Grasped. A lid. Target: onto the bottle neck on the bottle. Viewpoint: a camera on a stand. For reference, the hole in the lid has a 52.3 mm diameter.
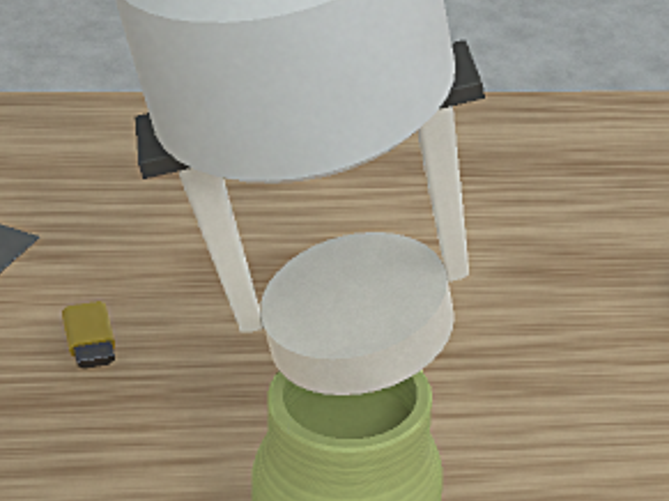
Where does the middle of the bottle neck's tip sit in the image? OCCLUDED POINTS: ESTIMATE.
[350, 393]

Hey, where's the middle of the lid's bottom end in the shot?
[362, 329]

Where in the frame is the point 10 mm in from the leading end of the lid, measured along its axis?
[356, 304]

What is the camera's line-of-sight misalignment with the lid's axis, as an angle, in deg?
49

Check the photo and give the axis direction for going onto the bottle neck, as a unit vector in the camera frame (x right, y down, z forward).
[-0.09, 0.86, 0.49]

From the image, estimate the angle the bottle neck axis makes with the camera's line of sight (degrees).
49

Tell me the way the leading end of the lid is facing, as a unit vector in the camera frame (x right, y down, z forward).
[0.11, 0.83, 0.55]

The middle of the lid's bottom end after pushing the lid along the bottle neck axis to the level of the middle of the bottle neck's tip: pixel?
[360, 392]

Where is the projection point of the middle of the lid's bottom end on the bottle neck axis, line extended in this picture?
[352, 329]

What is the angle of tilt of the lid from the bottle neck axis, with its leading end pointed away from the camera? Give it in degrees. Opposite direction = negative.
3

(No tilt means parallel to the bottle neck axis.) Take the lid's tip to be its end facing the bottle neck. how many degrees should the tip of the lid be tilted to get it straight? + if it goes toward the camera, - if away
+3°

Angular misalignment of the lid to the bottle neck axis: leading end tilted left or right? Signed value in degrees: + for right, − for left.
12
